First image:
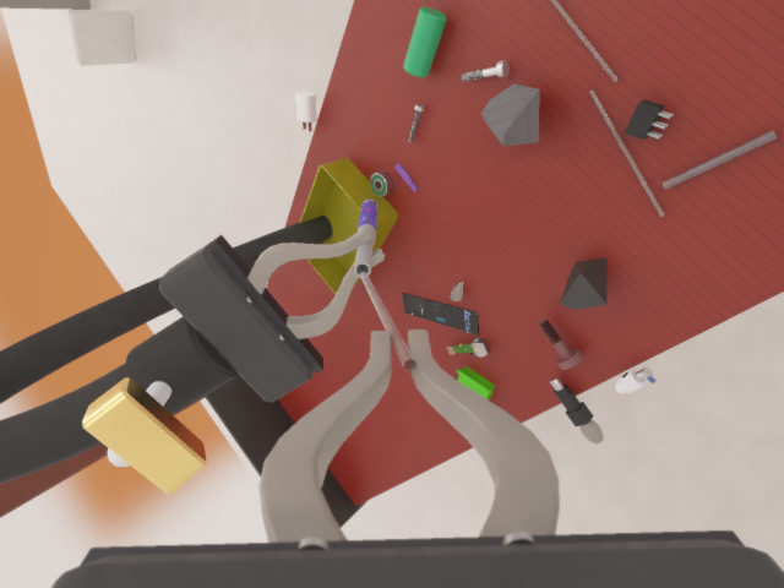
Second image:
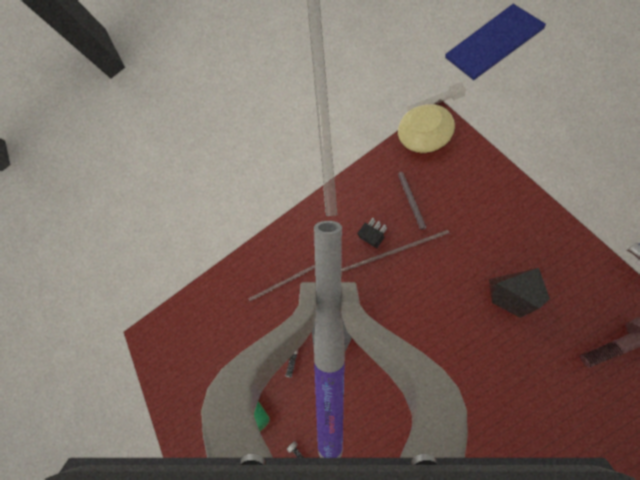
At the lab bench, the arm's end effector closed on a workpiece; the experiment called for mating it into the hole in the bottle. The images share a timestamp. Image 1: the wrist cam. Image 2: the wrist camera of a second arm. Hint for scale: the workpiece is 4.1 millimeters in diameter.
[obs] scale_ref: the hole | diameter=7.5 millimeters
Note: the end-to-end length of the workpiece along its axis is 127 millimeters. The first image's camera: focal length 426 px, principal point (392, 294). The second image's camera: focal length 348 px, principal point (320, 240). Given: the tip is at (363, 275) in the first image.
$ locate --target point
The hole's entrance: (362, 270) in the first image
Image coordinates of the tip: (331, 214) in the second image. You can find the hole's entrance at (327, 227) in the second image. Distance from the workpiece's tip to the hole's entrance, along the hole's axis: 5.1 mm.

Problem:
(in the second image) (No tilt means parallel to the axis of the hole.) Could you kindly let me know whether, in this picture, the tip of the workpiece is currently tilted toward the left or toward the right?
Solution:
The tip is tilted toward the right.
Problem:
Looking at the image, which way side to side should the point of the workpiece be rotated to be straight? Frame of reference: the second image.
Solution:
Left
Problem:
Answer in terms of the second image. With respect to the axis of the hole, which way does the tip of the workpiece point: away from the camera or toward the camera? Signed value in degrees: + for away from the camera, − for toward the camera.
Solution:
-13
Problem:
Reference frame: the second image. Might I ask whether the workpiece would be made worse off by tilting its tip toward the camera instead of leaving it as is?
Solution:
Yes
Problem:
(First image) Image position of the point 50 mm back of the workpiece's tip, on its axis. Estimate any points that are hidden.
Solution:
(375, 297)
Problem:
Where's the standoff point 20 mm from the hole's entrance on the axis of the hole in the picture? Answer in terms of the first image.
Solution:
(360, 283)
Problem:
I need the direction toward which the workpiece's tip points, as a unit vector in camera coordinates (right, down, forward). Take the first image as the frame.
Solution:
[-0.18, -0.26, 0.95]
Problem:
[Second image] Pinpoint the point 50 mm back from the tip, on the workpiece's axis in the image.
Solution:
(318, 63)
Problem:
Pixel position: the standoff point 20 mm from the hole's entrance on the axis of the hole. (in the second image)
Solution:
(327, 175)
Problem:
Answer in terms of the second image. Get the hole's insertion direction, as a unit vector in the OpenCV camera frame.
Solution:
[0.02, 0.86, 0.51]
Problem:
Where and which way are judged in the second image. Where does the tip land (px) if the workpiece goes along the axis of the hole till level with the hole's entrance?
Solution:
(331, 226)
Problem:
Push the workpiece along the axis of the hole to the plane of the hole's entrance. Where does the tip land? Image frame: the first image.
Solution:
(363, 271)
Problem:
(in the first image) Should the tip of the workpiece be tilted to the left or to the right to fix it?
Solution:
The tip should be tilted to the right.
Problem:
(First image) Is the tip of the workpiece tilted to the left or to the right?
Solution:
The tip is tilted to the left.
